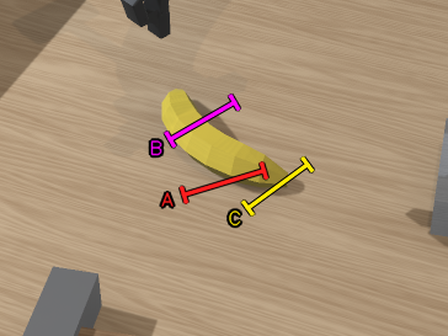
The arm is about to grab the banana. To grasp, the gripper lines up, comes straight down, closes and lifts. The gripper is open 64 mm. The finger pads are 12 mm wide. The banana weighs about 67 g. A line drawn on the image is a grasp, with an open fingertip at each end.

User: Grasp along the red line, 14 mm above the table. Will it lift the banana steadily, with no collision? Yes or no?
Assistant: No
